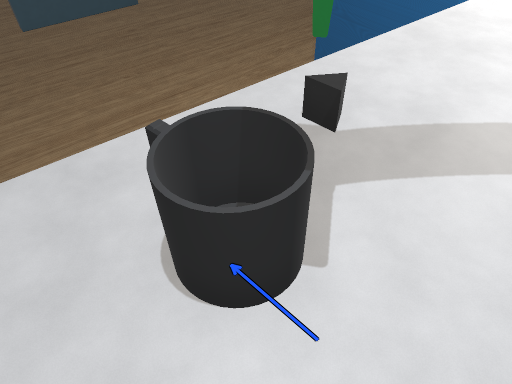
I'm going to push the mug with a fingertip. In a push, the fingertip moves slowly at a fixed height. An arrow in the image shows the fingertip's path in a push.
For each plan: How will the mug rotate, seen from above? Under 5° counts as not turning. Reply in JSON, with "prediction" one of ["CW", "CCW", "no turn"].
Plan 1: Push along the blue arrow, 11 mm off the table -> {"prediction": "CW"}
